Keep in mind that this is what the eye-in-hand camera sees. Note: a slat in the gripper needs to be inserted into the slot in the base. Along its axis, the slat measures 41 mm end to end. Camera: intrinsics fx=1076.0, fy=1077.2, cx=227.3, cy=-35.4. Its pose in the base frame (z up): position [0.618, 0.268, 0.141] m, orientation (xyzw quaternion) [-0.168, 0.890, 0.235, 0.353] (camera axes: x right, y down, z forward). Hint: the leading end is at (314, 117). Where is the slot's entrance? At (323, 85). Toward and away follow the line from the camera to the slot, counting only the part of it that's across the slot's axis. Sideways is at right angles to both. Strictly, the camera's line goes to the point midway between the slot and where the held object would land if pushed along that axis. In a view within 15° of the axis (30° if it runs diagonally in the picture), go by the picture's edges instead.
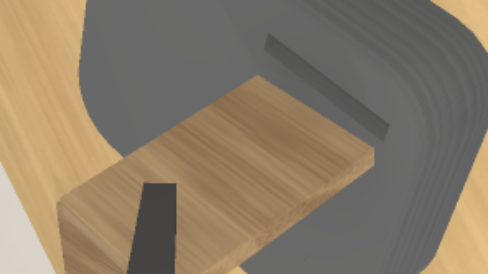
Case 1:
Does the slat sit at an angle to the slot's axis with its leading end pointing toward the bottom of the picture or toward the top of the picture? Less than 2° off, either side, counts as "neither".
up
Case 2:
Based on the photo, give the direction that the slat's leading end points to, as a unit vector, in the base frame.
[-0.05, -0.16, -0.99]
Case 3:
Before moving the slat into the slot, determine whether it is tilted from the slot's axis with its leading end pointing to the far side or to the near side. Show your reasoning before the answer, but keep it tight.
Leading end at (314, 117)
30 mm back along its center line: (170, 214)
If it were straight, that would be at (178, 198)
The difference has a component of 16.8 px to the far side
At about 3.63 px/mm, that's 16.8 / 3.63 = 4.6 mm
Its back end leans asin(4.6 / 30) = 9° that way, so its leading end points to the near side
Final answer: near side
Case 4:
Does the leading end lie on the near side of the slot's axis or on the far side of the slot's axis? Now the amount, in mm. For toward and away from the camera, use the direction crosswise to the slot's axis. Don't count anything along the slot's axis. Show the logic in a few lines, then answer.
Leading end at (314, 117), slot at (323, 85)
Gap along the axis ≈ 3.0 mm
Pushed straight in, it lands at (326, 110)
Its miss has a component of 10.7 px to the far side
Scale that way ≈ 4.04 px/mm
Offset = 10.7 / 4.04 = 2.6 mm
Final answer: far side, 2.6 mm
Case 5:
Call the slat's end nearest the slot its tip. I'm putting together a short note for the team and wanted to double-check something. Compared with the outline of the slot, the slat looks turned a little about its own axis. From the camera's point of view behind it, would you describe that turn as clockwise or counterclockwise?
Counterclockwise
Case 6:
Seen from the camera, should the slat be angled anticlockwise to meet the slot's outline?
No
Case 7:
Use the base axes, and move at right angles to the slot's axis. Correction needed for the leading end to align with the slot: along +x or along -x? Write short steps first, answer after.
Move toward the bottom of the picture ≈ -3.6 mm, along [-0.83, 0.56, 0.00]
Move to the far side ≈ -2.6 mm, along [0.56, 0.83, 0.00]
x: -3.6 × -0.83 + -2.6 × 0.56 = 1.5 mm
Final answer: +x
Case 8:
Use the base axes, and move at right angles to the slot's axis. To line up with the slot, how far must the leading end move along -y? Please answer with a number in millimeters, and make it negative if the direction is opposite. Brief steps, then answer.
Move toward the bottom of the picture ≈ -3.6 mm, along [-0.83, 0.56, 0.00]
Move to the far side ≈ -2.6 mm, along [0.56, 0.83, 0.00]
y: -3.6 × 0.56 + -2.6 × 0.83 = -4.2 mm
Final answer: 4.2
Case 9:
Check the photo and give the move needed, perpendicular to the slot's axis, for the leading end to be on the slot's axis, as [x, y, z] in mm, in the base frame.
[1.5, -4.2, 0.0]
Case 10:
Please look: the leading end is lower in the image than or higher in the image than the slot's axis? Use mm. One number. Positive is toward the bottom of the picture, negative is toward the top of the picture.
3.6
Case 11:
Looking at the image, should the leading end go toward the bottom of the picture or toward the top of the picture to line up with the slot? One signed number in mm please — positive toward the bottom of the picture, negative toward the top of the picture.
-3.6
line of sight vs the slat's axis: 59°
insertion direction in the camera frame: [0.71, -0.30, 0.64]
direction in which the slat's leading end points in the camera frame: [0.75, -0.40, 0.52]
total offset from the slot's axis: 4.5 mm
